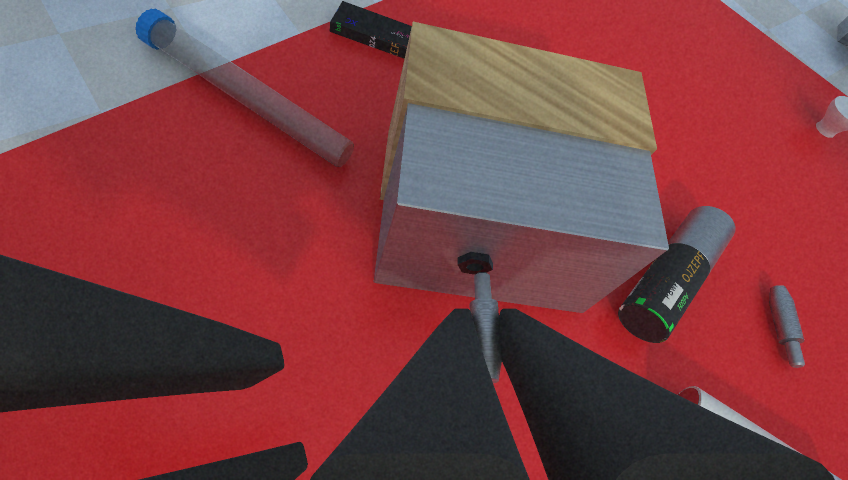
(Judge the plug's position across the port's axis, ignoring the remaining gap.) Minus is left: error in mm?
2.3 mm

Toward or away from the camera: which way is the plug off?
Away from the camera

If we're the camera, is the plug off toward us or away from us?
away from us

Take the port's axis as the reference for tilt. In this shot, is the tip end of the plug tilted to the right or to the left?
It's tilted to the left.

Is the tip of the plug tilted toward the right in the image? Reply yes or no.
no

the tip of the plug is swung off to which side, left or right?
left
